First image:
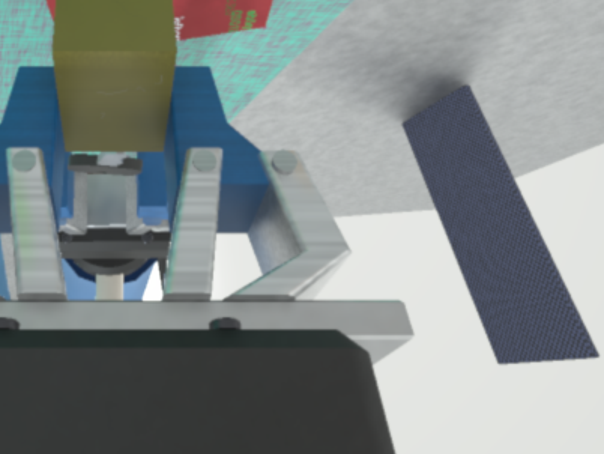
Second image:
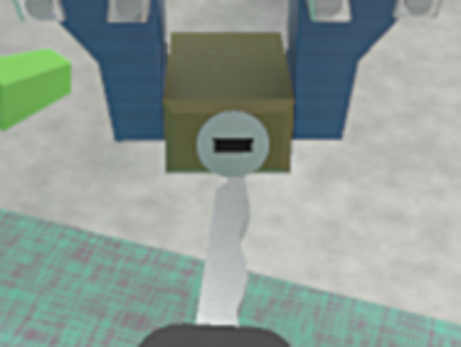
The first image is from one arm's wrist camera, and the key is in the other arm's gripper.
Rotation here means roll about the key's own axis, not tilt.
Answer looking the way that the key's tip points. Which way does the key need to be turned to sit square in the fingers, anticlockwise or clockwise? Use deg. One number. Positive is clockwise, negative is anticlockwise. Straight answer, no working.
+4
